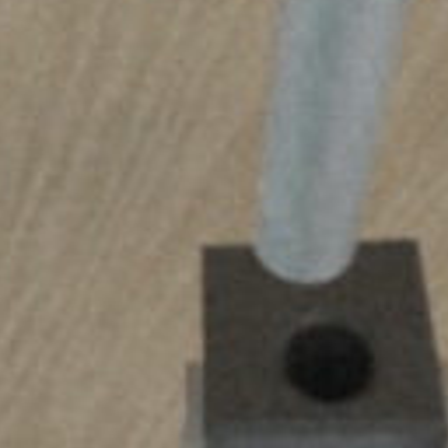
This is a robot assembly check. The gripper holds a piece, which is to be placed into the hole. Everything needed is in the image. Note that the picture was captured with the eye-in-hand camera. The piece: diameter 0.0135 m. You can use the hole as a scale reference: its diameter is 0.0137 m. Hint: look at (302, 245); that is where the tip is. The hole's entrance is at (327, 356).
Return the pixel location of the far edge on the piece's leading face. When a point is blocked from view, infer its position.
(304, 212)
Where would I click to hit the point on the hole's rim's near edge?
(326, 397)
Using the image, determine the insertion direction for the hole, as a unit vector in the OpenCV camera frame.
[0.16, 0.65, 0.74]
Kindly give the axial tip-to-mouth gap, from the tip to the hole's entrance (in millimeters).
27.8
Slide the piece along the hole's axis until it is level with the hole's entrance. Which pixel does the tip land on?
(302, 349)
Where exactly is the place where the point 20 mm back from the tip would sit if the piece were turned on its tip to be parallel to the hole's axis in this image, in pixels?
(303, 150)
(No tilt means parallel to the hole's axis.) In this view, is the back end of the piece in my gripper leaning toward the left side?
No
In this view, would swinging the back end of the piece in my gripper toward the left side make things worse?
No
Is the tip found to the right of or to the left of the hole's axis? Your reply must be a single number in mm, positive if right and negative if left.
-3.8
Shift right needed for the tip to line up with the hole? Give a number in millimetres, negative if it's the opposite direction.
3.8
